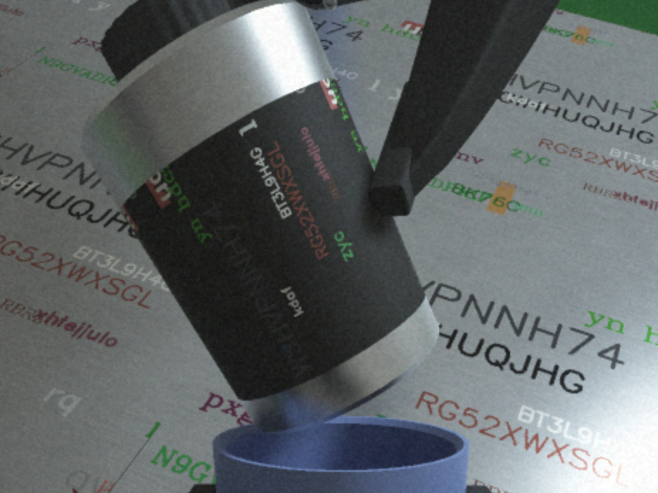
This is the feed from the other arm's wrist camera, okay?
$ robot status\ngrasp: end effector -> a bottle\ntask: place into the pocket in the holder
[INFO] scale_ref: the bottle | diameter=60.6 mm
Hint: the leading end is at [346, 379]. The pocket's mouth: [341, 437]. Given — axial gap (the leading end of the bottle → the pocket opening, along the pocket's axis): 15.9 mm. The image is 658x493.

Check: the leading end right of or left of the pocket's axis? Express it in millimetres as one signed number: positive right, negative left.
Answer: 1
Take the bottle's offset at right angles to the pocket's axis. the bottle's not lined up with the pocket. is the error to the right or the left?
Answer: to the right
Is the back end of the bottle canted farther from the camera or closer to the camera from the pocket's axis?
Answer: closer
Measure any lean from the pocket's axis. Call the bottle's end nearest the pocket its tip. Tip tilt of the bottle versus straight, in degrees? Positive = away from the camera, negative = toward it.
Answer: +10°
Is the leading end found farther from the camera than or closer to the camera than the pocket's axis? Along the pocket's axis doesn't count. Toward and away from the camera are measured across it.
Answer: farther
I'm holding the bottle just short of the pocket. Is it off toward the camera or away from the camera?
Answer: It's off away from the camera.
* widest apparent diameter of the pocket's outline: 231 px
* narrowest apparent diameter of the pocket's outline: 50 px
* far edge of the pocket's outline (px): [341, 417]
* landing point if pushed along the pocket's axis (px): [345, 432]
